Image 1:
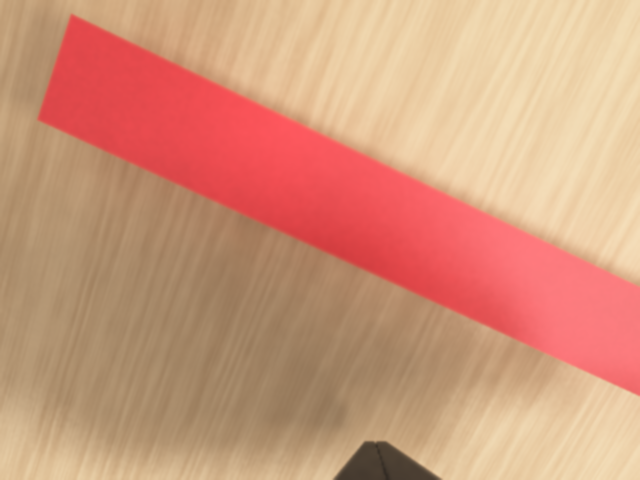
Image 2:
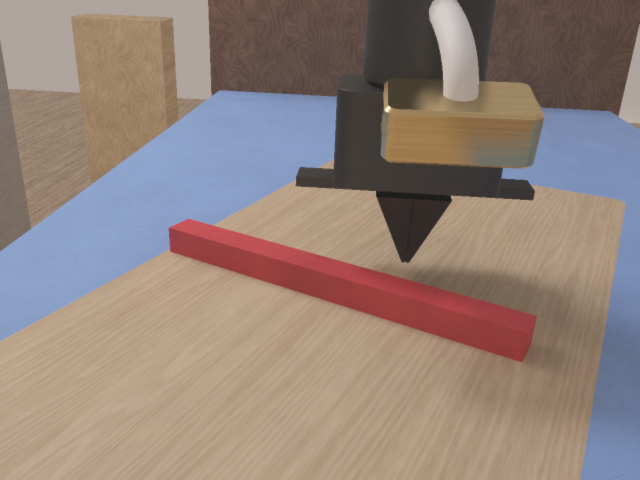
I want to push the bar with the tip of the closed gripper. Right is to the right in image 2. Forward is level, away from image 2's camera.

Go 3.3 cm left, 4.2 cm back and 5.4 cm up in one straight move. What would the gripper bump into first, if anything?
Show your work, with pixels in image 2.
Path of the gripper's tip: [405, 260] to [356, 194]
Height above the table: 0.7 cm to 6.1 cm
Nothing is in the way.
Answer: Nothing
